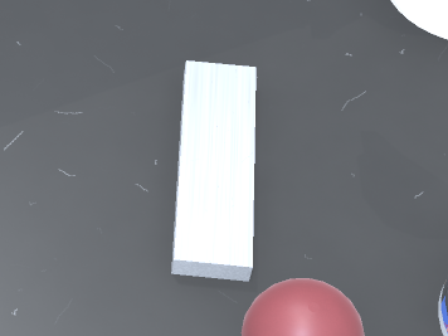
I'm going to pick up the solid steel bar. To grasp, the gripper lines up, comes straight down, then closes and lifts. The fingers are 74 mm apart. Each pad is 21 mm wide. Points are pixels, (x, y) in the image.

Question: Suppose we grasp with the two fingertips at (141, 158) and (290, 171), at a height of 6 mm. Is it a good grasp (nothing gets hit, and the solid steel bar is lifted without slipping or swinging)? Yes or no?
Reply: Yes
